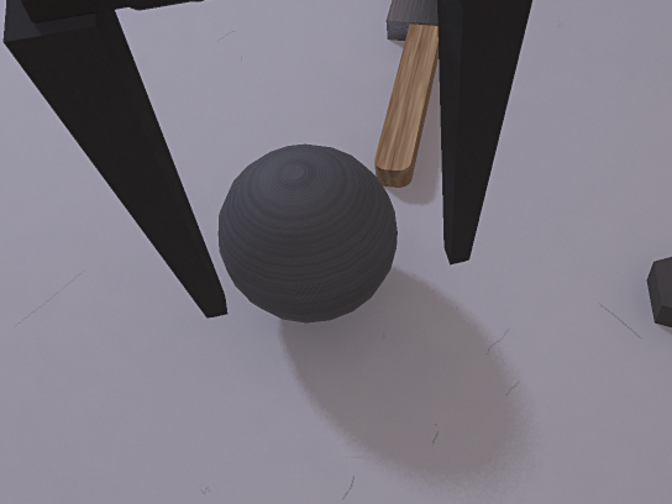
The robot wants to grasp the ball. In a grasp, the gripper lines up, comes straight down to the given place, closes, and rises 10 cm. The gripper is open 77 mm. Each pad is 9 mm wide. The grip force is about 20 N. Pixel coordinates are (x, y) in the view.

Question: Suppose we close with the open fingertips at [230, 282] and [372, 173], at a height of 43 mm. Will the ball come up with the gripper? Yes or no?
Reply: Yes
